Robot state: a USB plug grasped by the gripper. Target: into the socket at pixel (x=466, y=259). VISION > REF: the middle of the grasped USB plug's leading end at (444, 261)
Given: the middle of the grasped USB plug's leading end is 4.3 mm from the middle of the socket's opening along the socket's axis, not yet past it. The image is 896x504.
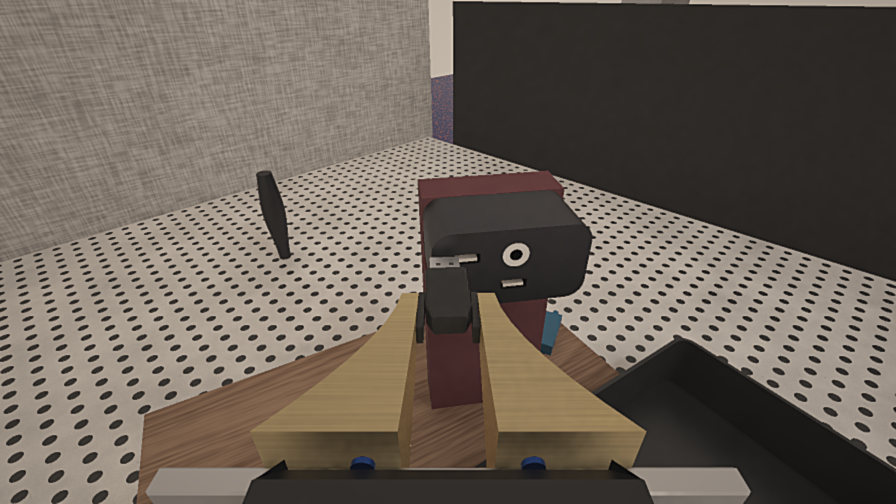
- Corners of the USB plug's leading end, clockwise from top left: (429, 257), (458, 256), (458, 265), (429, 266)
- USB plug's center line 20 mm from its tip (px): (446, 288)
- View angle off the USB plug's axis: 31°
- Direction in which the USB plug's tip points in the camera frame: [-0.05, -0.49, 0.87]
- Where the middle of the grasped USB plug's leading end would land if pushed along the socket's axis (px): (442, 256)
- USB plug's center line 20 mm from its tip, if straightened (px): (451, 290)
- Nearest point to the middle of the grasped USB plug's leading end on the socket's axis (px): (468, 264)

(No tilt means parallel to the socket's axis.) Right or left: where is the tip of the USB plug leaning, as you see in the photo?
right

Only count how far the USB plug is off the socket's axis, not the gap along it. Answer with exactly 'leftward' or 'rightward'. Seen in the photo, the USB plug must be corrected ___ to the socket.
rightward

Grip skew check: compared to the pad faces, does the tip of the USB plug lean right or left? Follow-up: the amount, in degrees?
3° left

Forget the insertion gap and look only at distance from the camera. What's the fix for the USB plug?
Move it away from the camera.

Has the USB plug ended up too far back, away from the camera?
No

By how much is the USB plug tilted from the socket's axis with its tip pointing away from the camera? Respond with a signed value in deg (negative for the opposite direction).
4

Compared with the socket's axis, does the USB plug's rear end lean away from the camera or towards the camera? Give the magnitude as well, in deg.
4° towards

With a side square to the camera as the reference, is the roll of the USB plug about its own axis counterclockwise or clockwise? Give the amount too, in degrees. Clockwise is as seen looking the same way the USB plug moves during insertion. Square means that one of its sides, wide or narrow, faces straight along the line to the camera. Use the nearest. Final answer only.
4° clockwise
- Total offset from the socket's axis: 10.7 mm
